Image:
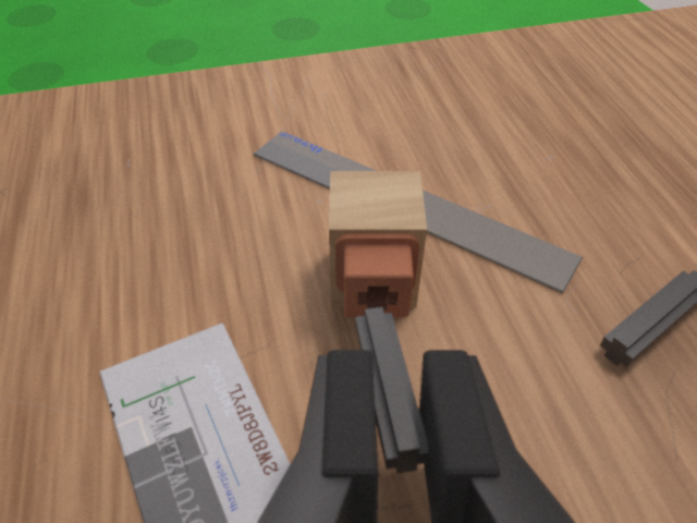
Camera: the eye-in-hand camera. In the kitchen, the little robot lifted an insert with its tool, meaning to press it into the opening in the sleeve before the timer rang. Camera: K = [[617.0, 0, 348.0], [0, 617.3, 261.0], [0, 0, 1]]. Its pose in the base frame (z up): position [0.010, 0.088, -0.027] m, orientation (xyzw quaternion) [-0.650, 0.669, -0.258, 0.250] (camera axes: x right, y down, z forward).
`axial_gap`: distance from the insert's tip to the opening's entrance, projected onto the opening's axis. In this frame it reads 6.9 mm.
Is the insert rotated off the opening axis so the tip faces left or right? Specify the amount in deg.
9° left
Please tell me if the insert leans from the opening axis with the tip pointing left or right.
Left
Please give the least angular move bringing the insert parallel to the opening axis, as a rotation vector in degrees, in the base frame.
[0, -5, -9]
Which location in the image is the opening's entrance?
(377, 298)
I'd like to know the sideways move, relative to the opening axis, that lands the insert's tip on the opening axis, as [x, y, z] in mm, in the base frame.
[0.0, -1.2, -1.1]
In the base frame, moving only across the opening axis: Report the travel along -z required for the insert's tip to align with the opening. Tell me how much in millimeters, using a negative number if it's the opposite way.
1.1
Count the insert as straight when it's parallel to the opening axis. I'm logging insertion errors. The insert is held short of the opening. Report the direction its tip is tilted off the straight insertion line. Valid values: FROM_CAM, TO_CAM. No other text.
FROM_CAM
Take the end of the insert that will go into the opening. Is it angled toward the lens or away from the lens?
Away from the lens
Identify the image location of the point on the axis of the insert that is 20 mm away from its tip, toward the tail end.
(392, 398)
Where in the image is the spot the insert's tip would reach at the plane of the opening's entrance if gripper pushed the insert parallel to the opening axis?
(372, 295)
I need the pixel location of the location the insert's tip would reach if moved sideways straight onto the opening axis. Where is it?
(378, 323)
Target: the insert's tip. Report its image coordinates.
(373, 320)
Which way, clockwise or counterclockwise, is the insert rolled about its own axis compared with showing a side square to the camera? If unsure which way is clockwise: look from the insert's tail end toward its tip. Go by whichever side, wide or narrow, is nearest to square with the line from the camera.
Clockwise
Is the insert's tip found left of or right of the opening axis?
Left
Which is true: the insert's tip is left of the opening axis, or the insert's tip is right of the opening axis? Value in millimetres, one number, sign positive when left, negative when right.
1.1
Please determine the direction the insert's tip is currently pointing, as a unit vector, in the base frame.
[0.99, 0.13, -0.09]
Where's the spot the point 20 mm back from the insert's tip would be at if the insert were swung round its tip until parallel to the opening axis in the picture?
(376, 404)
